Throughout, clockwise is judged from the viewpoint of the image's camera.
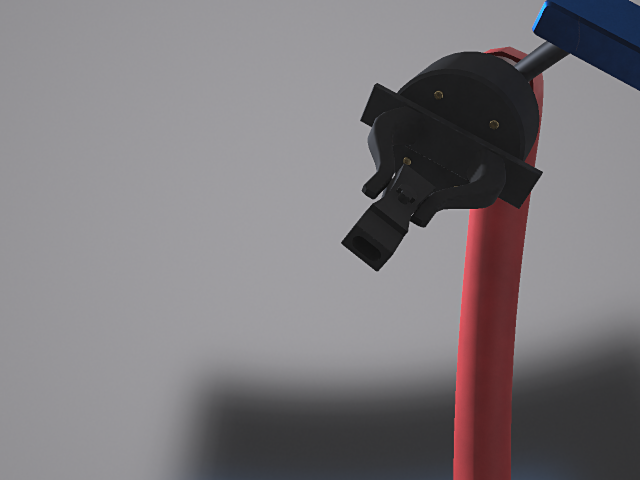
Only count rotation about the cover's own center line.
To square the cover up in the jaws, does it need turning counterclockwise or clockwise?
Counterclockwise
